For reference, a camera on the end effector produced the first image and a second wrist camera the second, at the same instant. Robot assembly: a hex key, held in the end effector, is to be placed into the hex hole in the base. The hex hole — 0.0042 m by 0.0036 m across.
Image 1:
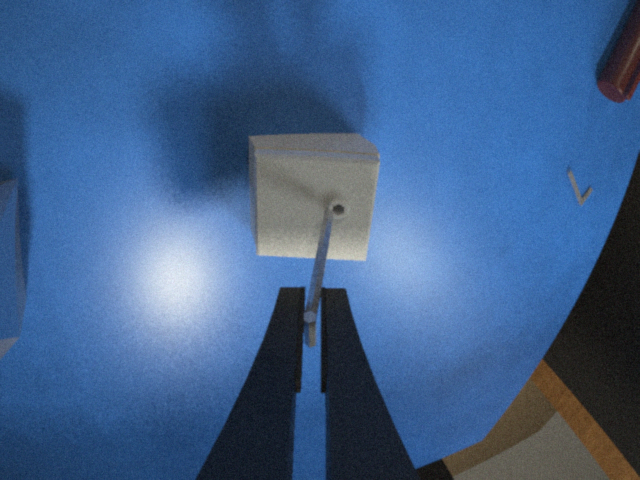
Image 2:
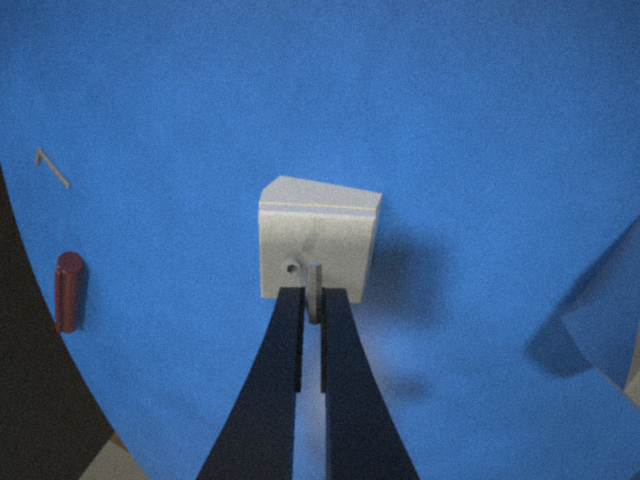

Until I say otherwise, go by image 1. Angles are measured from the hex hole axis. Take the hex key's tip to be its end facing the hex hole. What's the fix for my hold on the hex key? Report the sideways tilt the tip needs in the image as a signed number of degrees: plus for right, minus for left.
-10°
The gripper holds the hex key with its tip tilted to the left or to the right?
The tip is tilted to the right.
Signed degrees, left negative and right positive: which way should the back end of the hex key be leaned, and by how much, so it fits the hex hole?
+10°
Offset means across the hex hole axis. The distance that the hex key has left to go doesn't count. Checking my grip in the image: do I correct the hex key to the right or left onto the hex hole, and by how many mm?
Right, 2.9 mm
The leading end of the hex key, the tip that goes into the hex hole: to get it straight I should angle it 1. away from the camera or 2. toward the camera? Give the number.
1
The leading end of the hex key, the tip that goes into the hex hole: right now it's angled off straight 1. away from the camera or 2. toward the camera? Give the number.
2
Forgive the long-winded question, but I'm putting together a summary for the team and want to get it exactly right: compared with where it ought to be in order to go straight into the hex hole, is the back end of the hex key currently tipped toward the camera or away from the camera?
Away
